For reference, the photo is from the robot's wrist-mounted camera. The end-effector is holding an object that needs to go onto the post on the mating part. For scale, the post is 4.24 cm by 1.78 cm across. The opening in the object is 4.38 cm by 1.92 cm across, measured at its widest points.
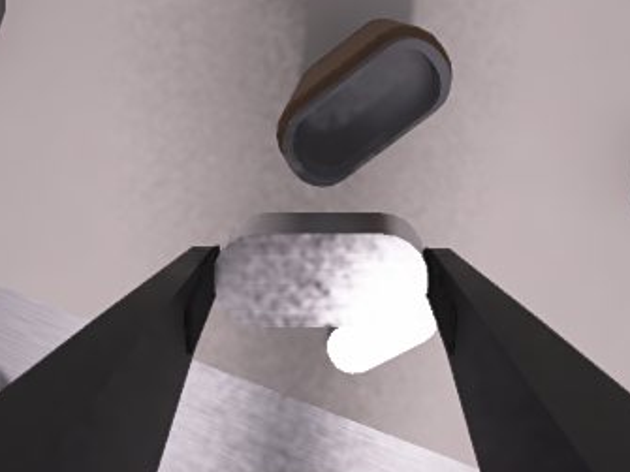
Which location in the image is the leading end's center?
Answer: (324, 256)
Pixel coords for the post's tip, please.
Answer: (366, 115)
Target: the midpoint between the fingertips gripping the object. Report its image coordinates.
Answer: (322, 265)
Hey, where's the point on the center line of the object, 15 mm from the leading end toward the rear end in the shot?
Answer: (320, 280)
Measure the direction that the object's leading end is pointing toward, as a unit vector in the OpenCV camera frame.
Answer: [0.02, -0.33, 0.94]
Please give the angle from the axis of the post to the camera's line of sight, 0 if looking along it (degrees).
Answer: 8°
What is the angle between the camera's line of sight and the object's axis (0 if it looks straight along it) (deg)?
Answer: 21°
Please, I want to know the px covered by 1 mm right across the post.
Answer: 4.4
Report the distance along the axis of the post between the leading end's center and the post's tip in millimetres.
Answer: Can't tell exactly when looking along the axis: about 0 to 6 mm. A side view would settle it.
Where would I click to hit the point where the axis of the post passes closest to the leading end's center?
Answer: (366, 115)
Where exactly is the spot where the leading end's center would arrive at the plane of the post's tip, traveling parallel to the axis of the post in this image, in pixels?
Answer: (325, 254)
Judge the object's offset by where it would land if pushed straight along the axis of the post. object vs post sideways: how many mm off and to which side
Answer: 9.8 mm, left
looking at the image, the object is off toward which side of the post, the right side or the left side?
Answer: the left side
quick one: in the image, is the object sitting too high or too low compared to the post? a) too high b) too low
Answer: b
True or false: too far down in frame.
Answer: True
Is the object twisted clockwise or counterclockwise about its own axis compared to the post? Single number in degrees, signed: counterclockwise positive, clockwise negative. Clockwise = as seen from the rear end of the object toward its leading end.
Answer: -36
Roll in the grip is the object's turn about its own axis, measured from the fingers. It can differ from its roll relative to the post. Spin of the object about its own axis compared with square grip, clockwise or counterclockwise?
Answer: counterclockwise
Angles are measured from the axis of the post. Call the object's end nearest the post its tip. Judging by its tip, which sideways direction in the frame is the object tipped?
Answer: Right
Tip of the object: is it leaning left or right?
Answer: Right.
